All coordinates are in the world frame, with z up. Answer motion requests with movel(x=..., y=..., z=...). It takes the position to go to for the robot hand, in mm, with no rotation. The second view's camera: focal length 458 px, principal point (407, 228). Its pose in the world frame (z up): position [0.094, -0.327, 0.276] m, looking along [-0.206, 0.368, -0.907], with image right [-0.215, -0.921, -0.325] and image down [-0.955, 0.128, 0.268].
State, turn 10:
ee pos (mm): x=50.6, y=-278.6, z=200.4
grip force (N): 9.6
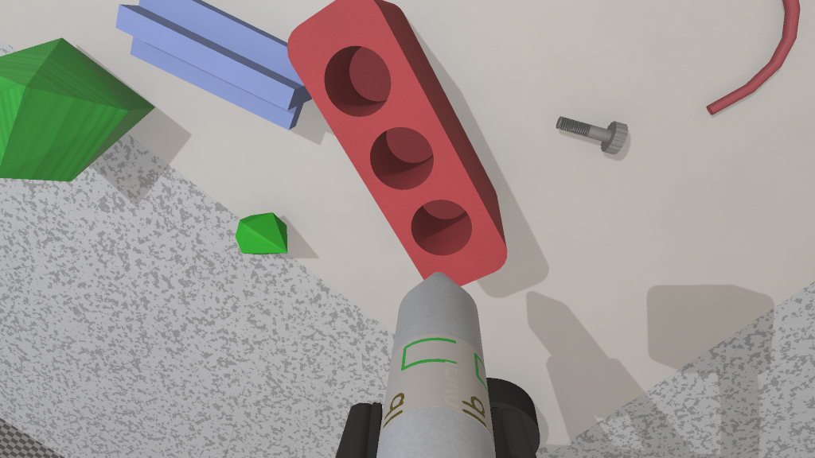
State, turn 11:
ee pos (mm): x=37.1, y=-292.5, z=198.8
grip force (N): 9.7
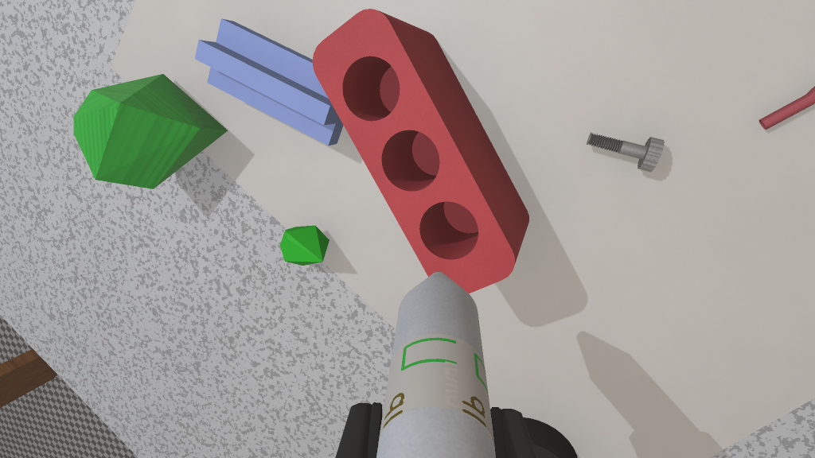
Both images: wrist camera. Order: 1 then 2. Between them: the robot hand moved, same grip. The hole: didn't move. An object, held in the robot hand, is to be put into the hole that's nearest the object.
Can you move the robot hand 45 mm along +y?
movel(x=37.1, y=-247.5, z=198.8)
